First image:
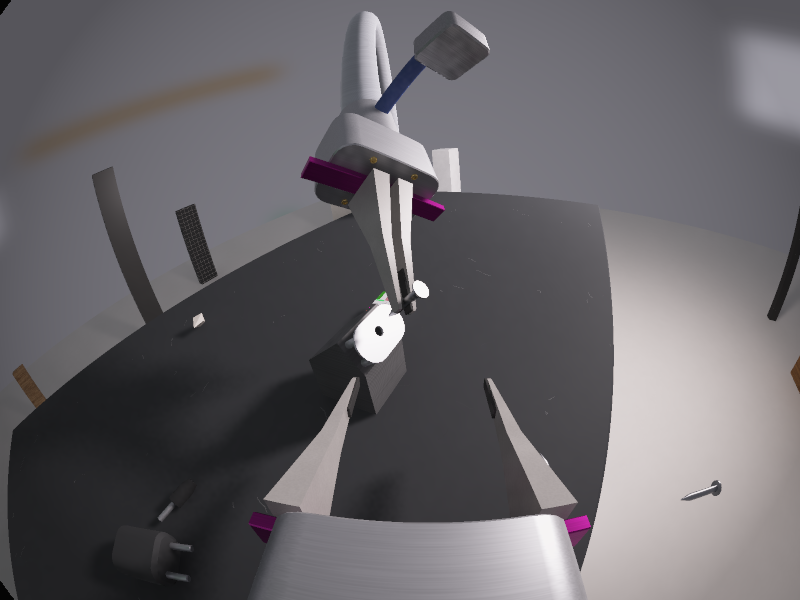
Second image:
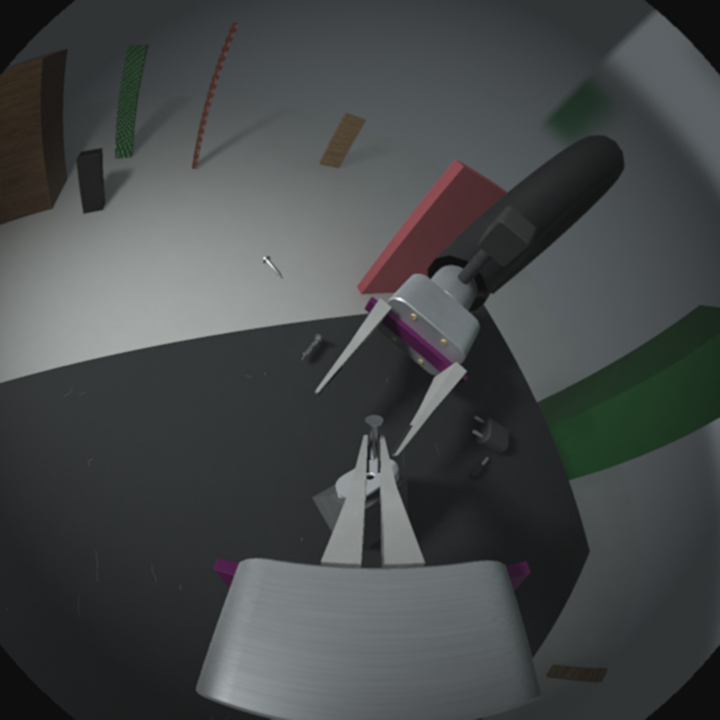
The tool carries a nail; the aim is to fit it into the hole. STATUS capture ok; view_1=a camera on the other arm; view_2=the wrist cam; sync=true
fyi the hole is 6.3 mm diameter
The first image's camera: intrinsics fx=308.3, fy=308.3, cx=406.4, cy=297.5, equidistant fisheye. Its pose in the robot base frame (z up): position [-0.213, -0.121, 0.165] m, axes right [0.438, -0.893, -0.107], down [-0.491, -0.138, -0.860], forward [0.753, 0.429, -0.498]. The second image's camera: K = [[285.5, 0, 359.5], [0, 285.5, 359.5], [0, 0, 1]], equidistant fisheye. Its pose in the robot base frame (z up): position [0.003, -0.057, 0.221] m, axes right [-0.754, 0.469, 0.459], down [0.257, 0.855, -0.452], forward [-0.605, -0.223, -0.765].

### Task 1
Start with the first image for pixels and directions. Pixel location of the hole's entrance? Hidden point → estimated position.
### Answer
[379, 331]
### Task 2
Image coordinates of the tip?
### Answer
[388, 316]
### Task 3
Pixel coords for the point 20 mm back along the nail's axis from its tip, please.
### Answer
[408, 299]
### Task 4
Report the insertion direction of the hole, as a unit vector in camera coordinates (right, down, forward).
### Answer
[-0.65, 0.40, 0.64]
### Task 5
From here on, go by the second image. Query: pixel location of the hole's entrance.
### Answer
[370, 476]
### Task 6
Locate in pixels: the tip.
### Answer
[373, 462]
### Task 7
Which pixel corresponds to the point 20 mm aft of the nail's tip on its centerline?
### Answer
[373, 436]
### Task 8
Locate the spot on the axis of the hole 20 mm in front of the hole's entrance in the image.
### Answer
[367, 452]
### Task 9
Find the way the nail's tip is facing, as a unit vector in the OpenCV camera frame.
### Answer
[0.01, 0.94, 0.35]
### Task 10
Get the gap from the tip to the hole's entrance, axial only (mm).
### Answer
14.5
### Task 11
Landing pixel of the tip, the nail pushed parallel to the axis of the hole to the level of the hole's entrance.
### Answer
[375, 479]
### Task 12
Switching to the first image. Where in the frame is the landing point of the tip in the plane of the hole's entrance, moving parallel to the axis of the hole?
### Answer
[374, 324]
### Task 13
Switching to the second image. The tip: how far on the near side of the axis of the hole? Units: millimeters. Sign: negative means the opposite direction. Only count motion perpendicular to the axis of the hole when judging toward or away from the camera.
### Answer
3.9
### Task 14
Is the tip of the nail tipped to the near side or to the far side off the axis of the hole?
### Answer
far side
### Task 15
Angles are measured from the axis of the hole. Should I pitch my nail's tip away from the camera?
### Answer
No.
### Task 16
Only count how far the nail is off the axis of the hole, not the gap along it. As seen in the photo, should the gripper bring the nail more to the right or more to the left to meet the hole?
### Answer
It should bring it more to the left.
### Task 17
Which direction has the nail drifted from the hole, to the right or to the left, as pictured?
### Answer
It has drifted to the right.
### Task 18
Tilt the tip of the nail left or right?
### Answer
Right
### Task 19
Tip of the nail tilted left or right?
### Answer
Left
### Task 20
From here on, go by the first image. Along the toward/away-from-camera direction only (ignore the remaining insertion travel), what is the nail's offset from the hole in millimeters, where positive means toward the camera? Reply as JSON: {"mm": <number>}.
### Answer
{"mm": 1.1}
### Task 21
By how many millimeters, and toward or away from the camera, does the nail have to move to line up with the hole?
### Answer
1.1 mm away from the camera.
